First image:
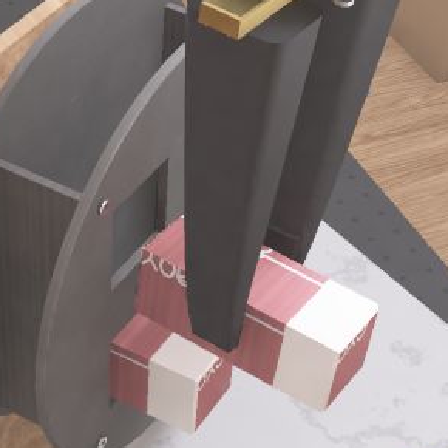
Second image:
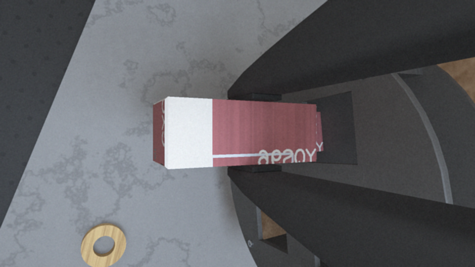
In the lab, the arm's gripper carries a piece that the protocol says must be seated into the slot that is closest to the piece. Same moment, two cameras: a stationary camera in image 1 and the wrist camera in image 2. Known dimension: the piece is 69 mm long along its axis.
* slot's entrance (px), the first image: [140, 224]
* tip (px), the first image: [160, 258]
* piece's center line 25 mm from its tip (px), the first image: [228, 294]
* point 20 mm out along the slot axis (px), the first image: [196, 248]
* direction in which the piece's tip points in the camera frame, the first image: [-0.84, -0.45, 0.30]
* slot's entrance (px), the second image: [326, 130]
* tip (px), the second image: [299, 132]
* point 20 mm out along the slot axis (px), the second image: [293, 132]
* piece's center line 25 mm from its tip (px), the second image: [255, 132]
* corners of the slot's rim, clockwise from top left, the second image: [301, 101], [351, 90], [357, 165], [306, 162]
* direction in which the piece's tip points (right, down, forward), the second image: [0.90, 0.00, 0.43]
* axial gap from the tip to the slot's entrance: 7.7 mm
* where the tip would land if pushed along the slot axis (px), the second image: [311, 132]
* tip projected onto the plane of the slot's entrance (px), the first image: [139, 249]
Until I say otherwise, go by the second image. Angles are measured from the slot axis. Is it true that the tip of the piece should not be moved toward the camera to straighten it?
Yes
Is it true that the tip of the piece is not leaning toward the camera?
No
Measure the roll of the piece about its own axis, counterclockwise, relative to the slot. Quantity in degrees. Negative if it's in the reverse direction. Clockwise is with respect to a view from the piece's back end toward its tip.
-3
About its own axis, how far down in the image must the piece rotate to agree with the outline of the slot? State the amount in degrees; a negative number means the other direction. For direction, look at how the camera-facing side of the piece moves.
-3
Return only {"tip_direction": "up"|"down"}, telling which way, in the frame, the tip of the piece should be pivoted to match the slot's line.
{"tip_direction": "up"}
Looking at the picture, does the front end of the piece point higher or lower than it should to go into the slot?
lower
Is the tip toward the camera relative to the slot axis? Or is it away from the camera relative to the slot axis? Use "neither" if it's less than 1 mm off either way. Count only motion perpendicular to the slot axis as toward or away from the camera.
away
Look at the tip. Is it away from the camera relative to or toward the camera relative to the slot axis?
away
